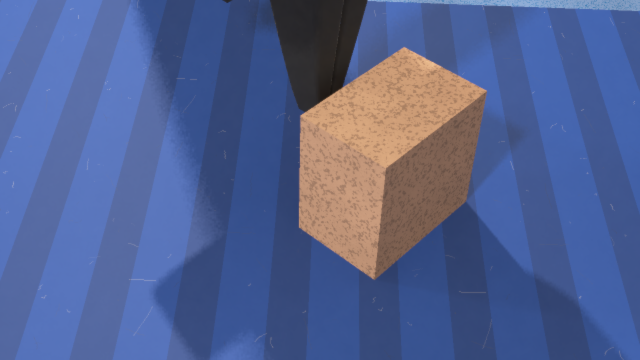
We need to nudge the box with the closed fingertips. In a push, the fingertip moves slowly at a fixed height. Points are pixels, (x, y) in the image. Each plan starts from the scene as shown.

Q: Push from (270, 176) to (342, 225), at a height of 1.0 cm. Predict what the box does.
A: It slides, and turns counterclockwise by about 35° (seen from above).

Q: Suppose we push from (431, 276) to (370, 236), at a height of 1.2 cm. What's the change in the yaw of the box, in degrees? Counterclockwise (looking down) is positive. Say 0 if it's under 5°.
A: -24

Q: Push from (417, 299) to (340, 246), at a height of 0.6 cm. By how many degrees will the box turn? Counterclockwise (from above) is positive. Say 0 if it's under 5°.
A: -39
